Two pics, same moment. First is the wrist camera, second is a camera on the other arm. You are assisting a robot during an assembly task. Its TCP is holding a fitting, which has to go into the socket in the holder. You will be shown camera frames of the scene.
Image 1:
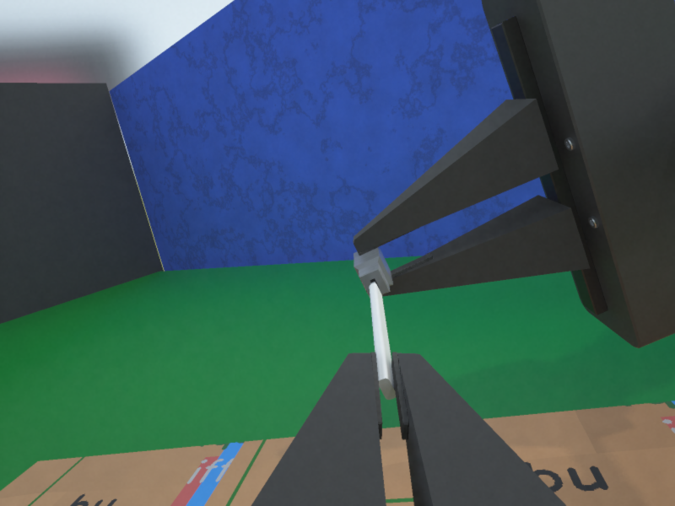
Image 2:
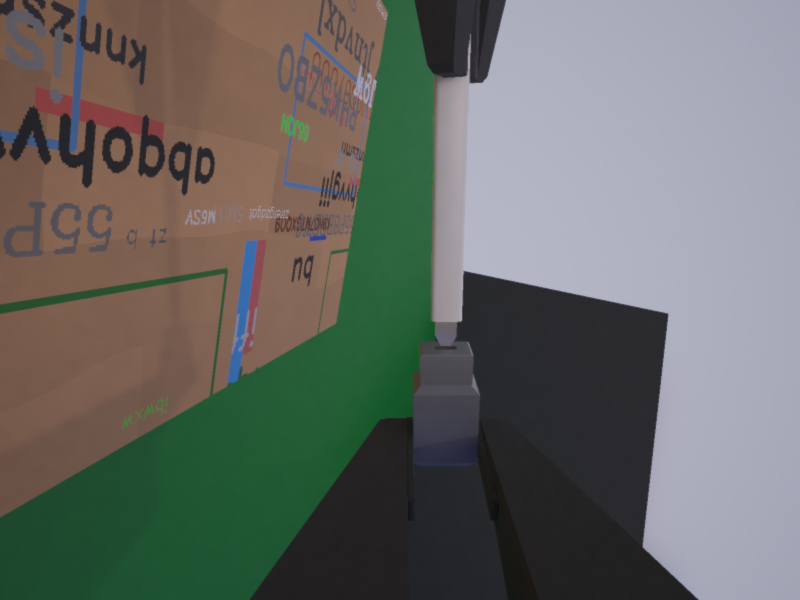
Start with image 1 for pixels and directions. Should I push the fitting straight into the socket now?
Yes. It's lined up and straight, so slide it straight in.
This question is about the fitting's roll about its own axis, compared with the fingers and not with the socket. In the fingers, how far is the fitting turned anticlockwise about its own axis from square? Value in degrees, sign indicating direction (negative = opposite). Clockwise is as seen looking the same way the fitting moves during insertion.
25.6
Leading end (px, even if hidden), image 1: [374, 284]
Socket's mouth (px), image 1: [374, 284]
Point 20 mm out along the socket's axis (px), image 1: [377, 306]
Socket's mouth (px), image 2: [445, 347]
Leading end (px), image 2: [445, 345]
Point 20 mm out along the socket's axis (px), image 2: [447, 259]
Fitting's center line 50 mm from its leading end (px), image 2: [451, 107]
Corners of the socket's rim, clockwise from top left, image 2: [434, 346], [456, 346], [456, 349], [434, 349]
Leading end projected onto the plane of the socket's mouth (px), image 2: [445, 347]
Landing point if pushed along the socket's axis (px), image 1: [374, 284]
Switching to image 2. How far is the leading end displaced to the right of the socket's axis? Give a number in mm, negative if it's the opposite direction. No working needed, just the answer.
0.0
